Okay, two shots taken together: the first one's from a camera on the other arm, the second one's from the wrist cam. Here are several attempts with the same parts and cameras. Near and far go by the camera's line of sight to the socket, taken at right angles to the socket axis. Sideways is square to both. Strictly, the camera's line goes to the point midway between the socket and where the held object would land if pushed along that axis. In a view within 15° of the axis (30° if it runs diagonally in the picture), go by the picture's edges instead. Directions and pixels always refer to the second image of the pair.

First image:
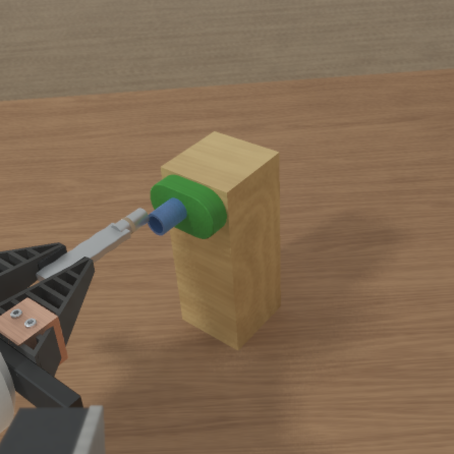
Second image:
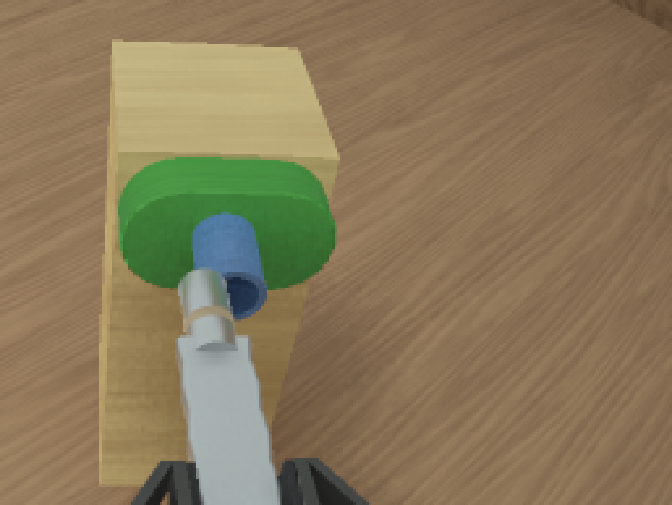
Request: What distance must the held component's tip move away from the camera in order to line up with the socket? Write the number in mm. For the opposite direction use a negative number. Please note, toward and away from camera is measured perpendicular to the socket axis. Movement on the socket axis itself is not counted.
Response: +5.2

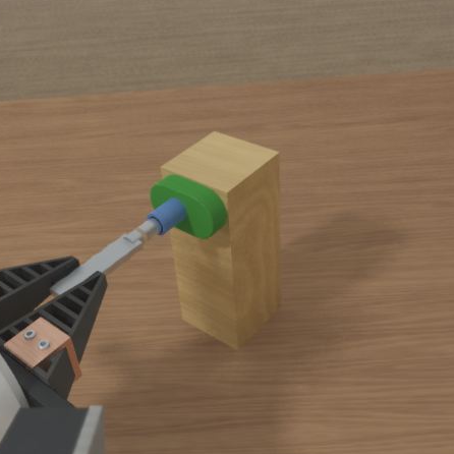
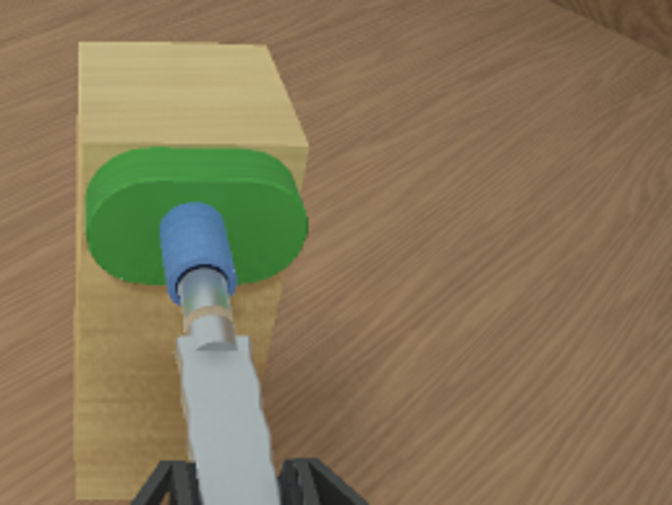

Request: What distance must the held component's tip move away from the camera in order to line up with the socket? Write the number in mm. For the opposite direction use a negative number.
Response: 0.0

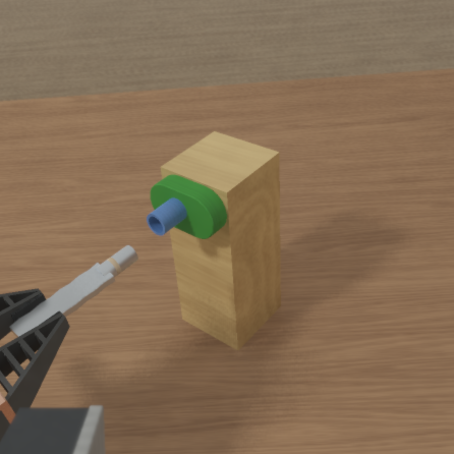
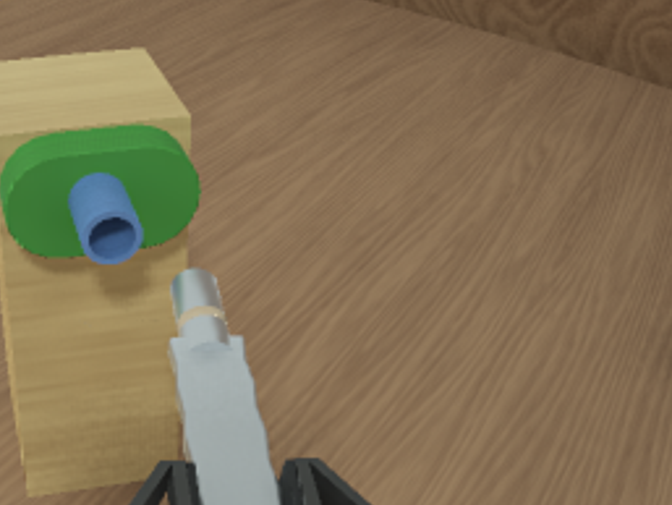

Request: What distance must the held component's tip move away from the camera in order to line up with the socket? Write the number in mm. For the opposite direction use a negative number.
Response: +0.4

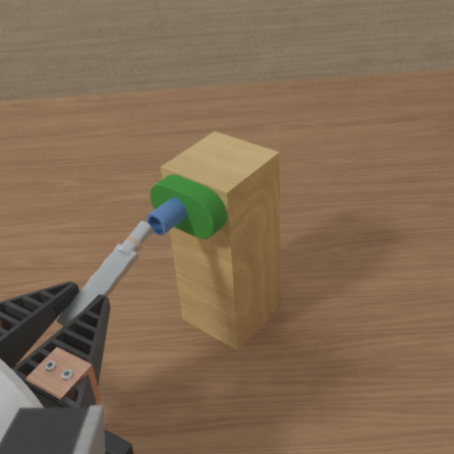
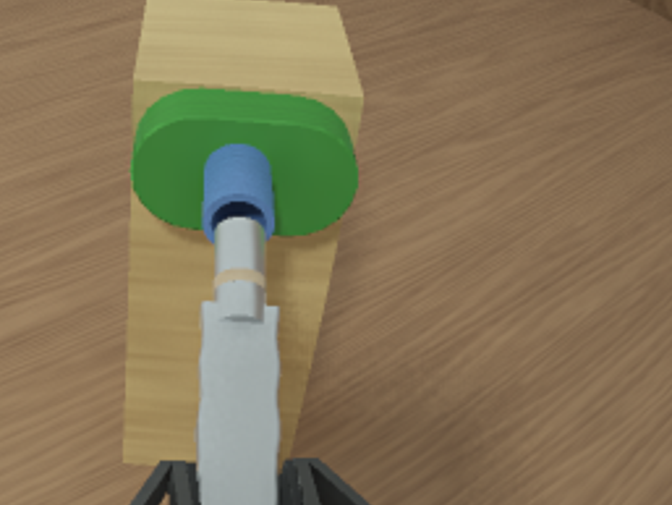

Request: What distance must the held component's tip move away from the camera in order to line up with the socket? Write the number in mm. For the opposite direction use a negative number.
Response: +2.1

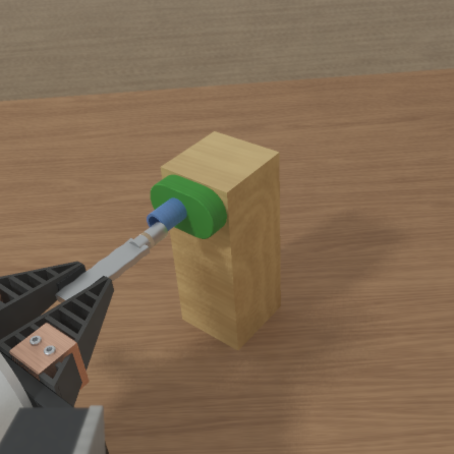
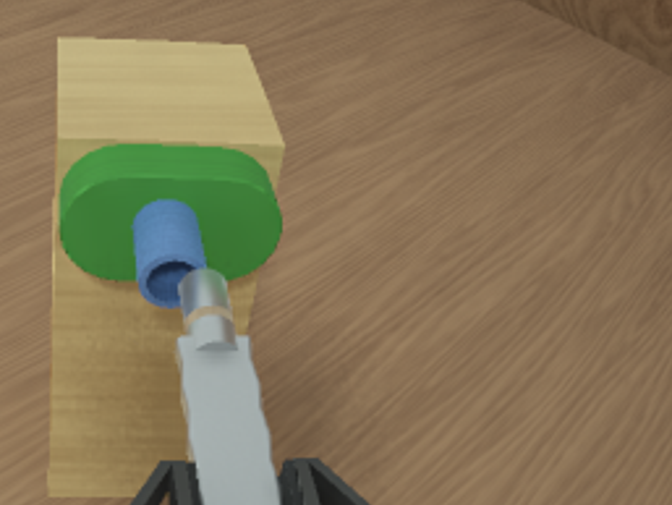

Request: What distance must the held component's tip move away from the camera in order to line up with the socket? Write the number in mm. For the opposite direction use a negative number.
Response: -1.1

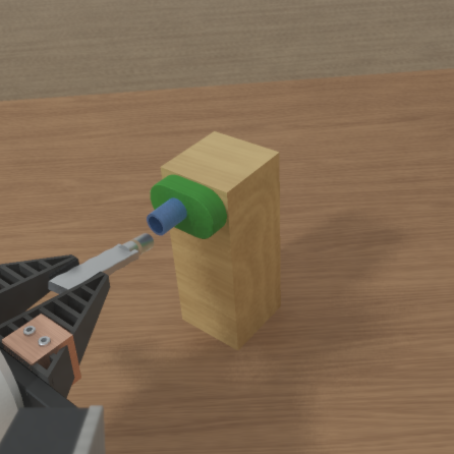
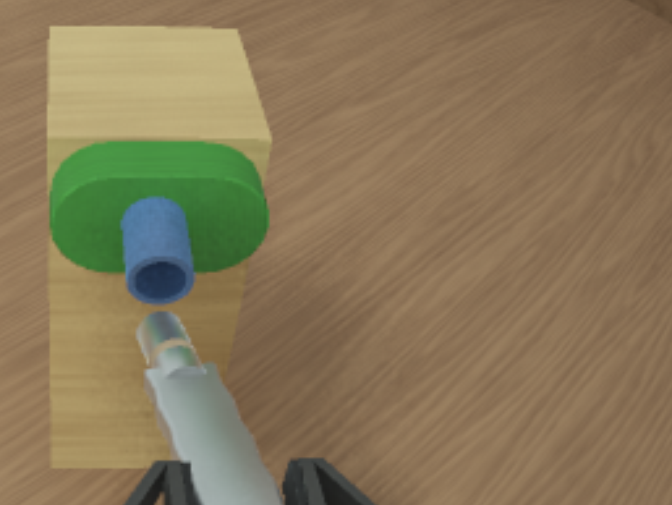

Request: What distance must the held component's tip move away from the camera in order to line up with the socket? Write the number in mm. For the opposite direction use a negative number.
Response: -5.5
